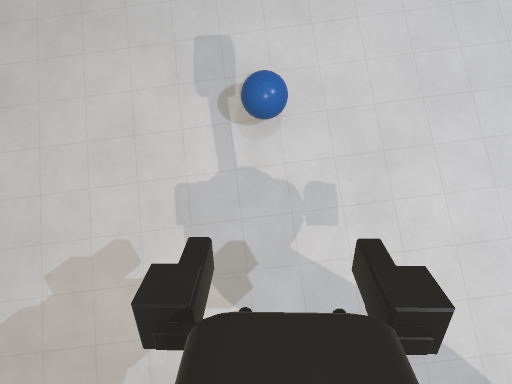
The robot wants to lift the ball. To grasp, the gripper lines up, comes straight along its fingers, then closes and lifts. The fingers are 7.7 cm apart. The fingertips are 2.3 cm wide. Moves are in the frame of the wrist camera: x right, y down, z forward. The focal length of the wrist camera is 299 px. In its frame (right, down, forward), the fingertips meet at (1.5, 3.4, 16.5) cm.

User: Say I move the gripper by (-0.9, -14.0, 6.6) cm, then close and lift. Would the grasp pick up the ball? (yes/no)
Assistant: no

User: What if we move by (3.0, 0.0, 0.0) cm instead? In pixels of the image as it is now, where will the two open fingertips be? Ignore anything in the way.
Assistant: (267, 252) and (407, 254)

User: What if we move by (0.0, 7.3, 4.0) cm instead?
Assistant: (221, 347) and (334, 349)
